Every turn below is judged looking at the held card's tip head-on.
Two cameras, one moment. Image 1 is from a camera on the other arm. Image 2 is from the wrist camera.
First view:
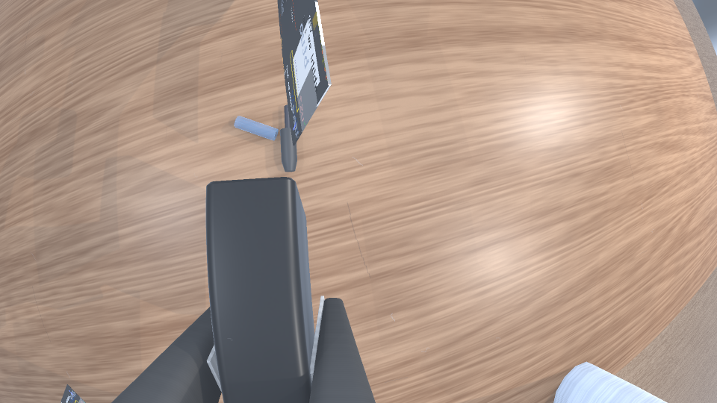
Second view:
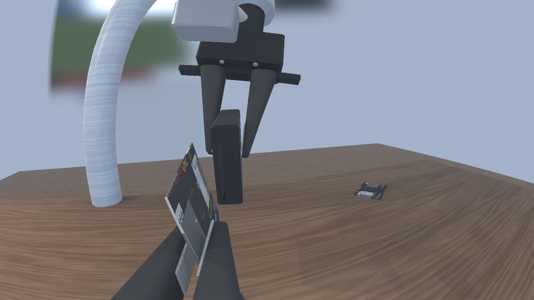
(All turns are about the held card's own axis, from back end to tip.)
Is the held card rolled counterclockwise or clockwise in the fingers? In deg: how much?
clockwise, 16 deg
